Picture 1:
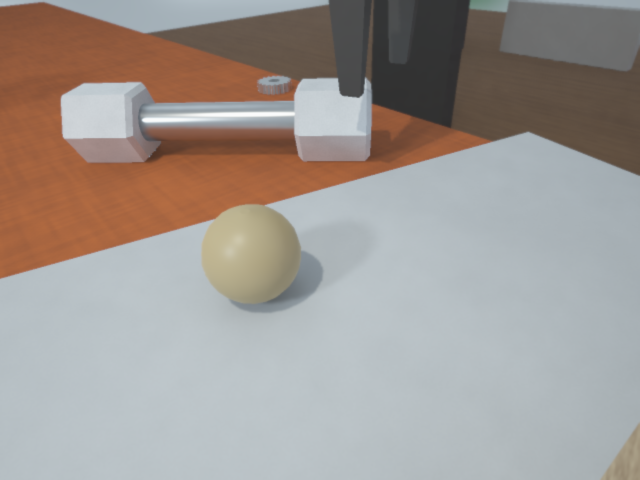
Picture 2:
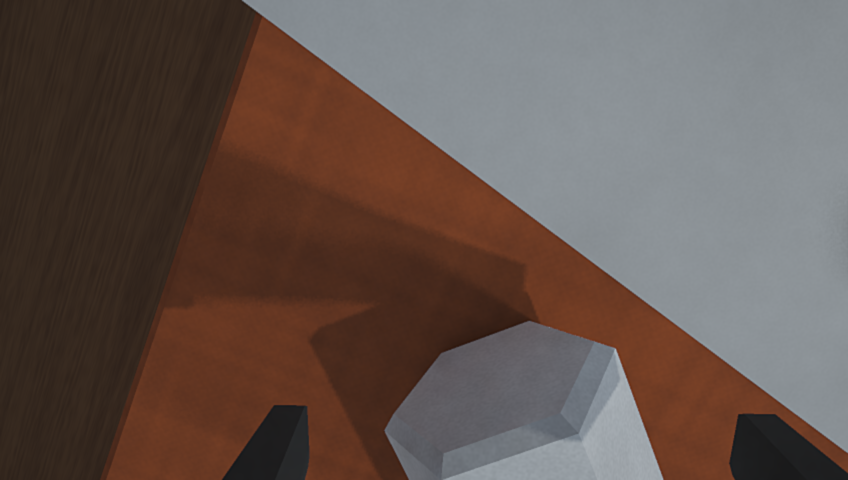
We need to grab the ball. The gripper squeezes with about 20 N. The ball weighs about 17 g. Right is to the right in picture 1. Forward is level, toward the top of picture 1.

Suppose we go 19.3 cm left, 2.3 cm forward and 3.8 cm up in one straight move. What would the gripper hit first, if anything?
Nothing
